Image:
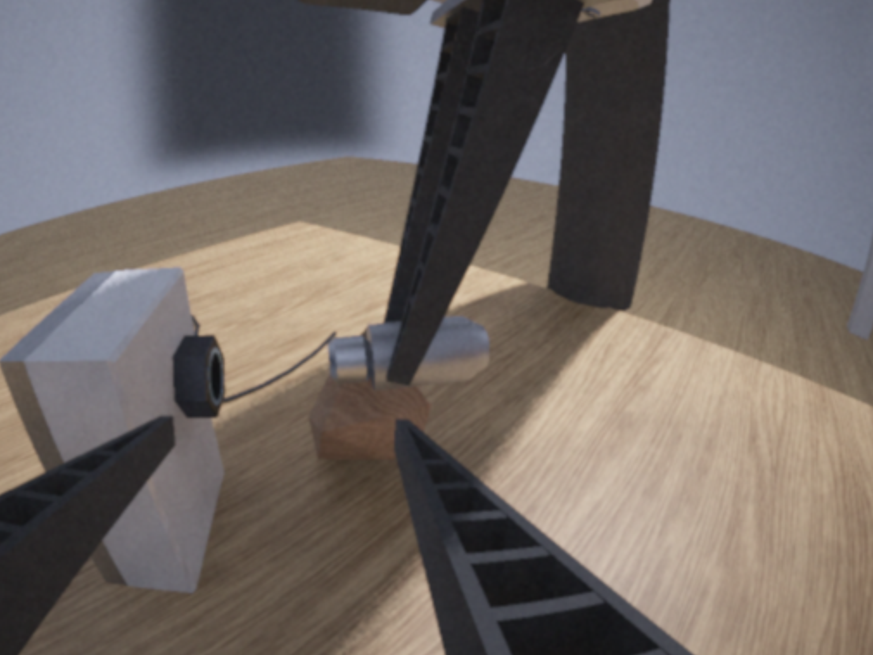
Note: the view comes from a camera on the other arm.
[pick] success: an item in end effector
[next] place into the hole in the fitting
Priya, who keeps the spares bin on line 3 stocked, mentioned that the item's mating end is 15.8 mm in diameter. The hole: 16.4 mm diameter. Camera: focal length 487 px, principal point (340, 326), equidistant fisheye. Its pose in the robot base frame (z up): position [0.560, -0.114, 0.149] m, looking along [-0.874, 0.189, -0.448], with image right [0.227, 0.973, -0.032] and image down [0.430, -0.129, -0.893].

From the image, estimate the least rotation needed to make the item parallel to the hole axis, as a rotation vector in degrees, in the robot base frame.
[-2, 0, -3]

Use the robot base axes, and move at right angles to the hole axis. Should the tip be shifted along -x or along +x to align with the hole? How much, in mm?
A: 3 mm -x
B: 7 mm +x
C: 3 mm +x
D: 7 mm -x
C

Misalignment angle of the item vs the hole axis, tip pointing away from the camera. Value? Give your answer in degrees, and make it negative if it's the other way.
-1

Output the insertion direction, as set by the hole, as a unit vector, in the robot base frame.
[-0.22, -0.98, 0.00]

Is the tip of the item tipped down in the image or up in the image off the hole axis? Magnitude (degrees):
3° down

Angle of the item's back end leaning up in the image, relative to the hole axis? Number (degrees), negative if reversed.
3

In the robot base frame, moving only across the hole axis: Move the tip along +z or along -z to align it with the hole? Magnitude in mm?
3 mm -z

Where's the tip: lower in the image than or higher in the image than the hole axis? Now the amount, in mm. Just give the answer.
4 mm higher

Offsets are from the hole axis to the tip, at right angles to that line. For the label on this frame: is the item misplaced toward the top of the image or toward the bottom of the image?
Top

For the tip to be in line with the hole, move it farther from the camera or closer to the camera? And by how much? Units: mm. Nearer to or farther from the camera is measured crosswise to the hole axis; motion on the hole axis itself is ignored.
Can't tell exactly from this view: somewhere between 9 mm closer and 1 mm farther. A closer look or another angle would help.
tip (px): (329, 361)
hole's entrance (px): (216, 376)
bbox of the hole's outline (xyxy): [209, 352, 222, 400]
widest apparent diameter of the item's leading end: 33 px
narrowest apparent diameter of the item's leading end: 0 px
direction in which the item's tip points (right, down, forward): [-1.00, 0.09, -0.02]

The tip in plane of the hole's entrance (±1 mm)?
no
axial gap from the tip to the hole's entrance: 38 mm
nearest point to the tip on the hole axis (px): (329, 373)
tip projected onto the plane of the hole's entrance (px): (216, 364)
